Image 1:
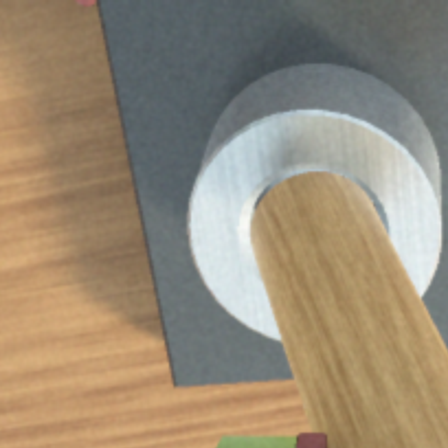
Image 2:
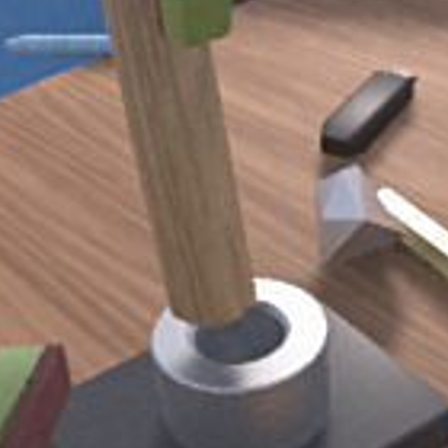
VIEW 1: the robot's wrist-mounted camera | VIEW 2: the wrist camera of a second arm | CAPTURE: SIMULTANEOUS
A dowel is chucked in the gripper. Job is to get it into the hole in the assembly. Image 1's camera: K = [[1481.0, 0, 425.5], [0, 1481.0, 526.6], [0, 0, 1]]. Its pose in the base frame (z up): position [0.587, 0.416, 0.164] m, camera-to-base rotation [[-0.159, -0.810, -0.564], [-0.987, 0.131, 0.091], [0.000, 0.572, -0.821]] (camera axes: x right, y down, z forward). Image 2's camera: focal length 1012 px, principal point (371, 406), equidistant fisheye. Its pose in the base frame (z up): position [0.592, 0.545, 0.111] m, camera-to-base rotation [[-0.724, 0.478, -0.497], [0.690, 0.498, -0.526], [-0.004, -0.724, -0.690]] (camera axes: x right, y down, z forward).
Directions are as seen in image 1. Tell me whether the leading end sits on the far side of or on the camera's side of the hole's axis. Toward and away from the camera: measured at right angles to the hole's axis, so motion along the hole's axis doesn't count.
camera's side
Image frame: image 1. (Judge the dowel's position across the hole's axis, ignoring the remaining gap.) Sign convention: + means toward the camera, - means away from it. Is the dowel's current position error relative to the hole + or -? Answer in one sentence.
The error is +.
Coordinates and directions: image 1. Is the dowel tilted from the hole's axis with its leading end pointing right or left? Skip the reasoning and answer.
left
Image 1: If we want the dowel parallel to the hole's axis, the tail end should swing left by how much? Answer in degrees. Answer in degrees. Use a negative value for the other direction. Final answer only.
13
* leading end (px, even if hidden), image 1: (311, 225)
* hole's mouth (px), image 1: (314, 235)
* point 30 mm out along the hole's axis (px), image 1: (295, 363)
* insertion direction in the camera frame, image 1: [0.00, -0.57, 0.82]
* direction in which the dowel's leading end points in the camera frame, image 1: [-0.23, -0.57, 0.79]
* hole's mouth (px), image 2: (238, 330)
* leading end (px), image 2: (216, 312)
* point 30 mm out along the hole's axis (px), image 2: (221, 168)
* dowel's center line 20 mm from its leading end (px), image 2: (190, 193)
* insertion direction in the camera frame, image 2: [0.00, 0.72, 0.69]
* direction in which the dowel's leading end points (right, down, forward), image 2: [0.12, 0.84, 0.53]
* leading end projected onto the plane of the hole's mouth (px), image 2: (219, 337)
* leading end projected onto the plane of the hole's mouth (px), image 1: (314, 206)
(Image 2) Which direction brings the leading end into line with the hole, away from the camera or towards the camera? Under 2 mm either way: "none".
none
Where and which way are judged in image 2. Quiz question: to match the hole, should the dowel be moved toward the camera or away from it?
Away from it
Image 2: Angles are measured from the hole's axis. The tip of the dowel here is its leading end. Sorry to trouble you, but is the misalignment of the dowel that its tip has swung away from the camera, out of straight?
No
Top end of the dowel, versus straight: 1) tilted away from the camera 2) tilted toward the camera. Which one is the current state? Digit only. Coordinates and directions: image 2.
1
